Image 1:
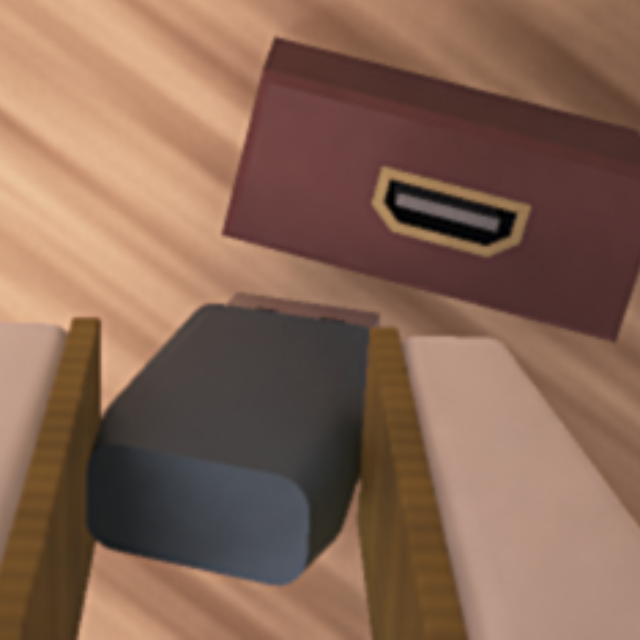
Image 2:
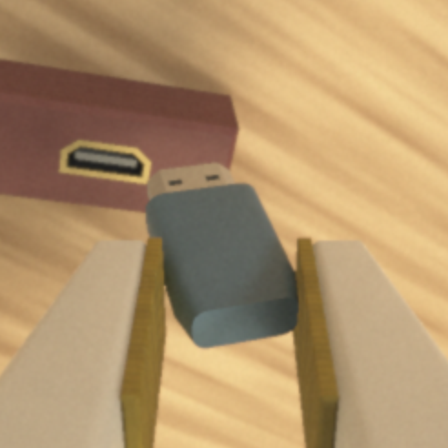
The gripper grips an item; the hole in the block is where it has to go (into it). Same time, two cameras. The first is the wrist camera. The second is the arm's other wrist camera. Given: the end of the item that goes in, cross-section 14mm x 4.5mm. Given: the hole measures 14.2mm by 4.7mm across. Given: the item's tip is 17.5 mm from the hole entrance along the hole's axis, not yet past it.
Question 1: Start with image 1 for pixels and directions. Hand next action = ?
Swing the item's back end 8 degrees to the right and 8 degrees away from the viewer, pivoting on its tip. Roll it 11 degrees clockwise, as seen from its back end. Move the item 14.7 mm to the right and 4.0 mm toward the viewer. Then guide it straight in.
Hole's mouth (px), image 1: (447, 215)
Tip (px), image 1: (306, 324)
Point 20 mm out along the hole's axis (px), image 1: (463, 298)
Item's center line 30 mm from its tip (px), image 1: (218, 471)
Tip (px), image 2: (188, 176)
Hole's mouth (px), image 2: (106, 161)
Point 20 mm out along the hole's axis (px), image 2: (104, 216)
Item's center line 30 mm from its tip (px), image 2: (235, 295)
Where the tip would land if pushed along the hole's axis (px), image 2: (182, 132)
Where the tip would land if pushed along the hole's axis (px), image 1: (314, 249)
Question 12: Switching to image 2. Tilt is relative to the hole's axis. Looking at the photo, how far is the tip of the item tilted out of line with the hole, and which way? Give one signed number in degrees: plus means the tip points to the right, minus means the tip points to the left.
-9°
